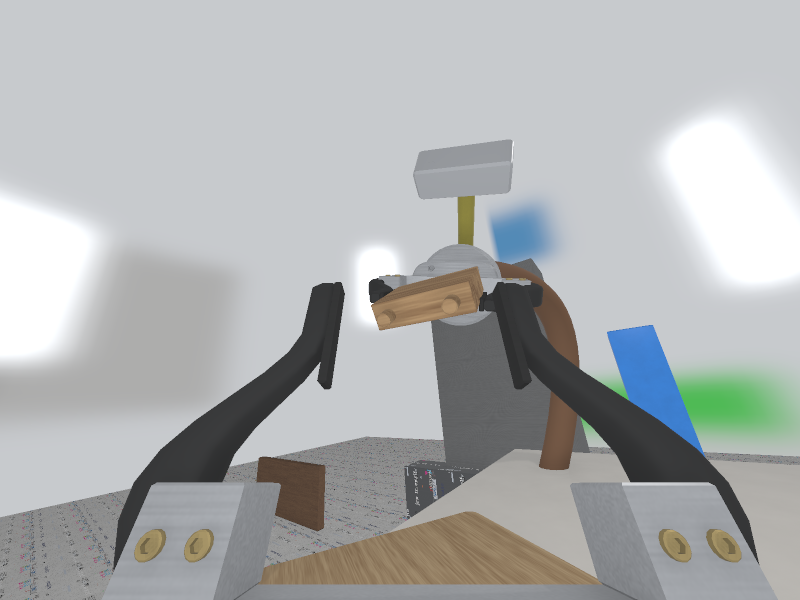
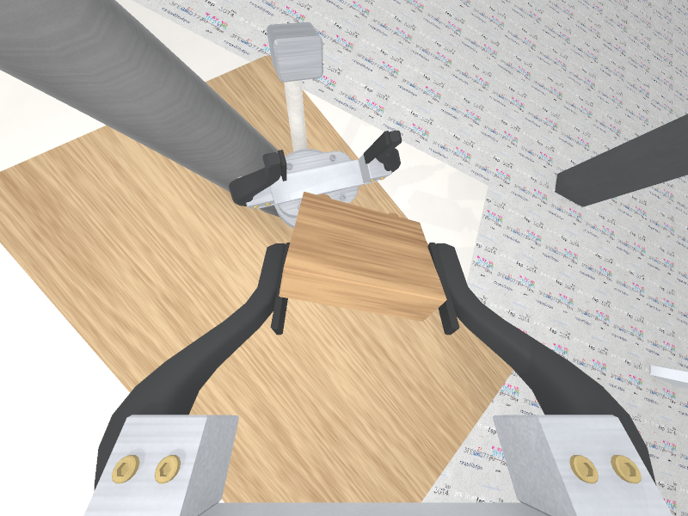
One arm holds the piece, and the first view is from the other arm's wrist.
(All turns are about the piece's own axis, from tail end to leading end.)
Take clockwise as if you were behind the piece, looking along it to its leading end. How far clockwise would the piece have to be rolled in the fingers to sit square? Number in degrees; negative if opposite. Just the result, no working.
-17
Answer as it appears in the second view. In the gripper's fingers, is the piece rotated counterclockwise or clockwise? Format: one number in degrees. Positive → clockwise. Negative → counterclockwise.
17
